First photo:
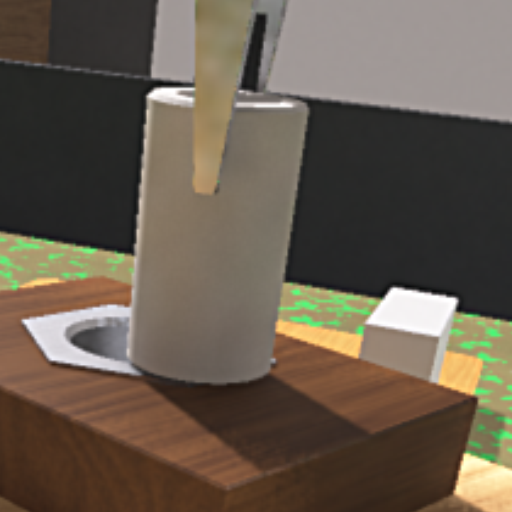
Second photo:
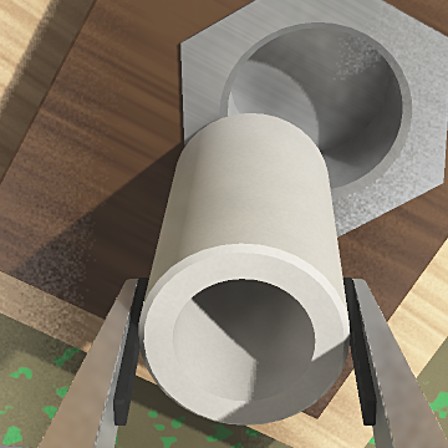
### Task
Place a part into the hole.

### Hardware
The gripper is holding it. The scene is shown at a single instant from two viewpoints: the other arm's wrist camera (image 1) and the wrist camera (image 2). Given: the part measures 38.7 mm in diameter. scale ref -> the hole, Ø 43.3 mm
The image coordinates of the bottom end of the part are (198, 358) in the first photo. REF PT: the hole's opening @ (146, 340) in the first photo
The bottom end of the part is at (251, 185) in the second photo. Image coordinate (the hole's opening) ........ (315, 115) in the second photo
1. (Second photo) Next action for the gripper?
Shift the part 17.4 mm to the right and 16.7 mm toward the viewer. Then guide it straight in.
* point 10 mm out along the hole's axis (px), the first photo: (150, 305)
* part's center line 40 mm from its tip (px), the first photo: (216, 205)
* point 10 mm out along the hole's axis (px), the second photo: (318, 130)
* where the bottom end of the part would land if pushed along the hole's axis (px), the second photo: (251, 182)
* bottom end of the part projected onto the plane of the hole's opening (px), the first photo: (197, 365)
